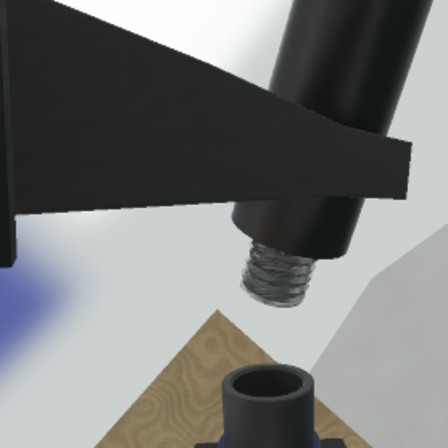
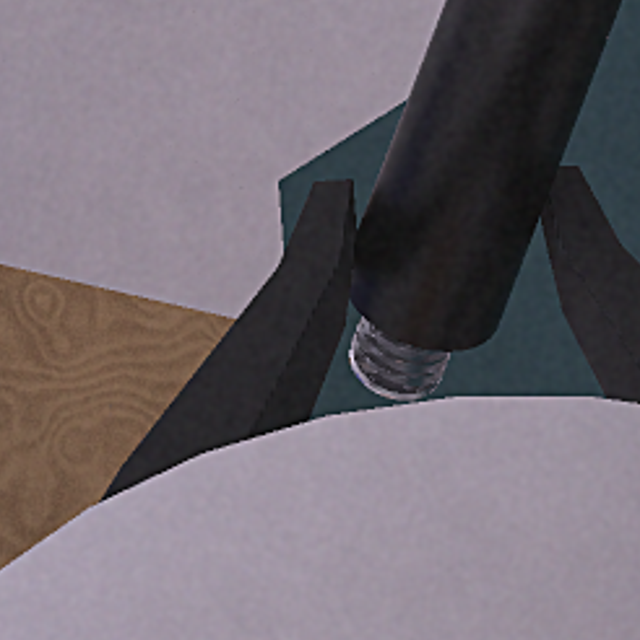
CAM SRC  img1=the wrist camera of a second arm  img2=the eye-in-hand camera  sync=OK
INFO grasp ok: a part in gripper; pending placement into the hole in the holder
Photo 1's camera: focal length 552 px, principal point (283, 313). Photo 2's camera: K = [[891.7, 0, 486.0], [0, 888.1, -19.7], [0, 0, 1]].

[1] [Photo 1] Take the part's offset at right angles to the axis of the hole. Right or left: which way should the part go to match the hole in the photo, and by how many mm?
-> Left, 1 mm
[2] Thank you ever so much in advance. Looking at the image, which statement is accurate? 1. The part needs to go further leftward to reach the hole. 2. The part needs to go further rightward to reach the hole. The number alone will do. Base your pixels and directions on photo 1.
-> 1
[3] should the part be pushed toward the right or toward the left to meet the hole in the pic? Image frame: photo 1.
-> toward the left
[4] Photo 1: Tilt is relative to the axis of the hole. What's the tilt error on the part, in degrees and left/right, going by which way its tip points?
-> 16.7° left
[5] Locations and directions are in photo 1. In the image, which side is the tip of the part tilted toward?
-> Left
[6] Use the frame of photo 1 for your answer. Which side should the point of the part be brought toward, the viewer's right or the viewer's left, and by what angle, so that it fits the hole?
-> The viewer's right, 16.7°
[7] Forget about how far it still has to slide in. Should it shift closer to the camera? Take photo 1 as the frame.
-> Yes
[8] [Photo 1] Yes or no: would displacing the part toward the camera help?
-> Yes
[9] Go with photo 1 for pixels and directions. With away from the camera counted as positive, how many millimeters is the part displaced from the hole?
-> 1 mm
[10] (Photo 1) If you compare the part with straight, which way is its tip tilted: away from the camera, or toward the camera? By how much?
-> Away from the camera, 12.5 degrees
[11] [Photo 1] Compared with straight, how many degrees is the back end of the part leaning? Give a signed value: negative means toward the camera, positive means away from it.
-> -12.5°
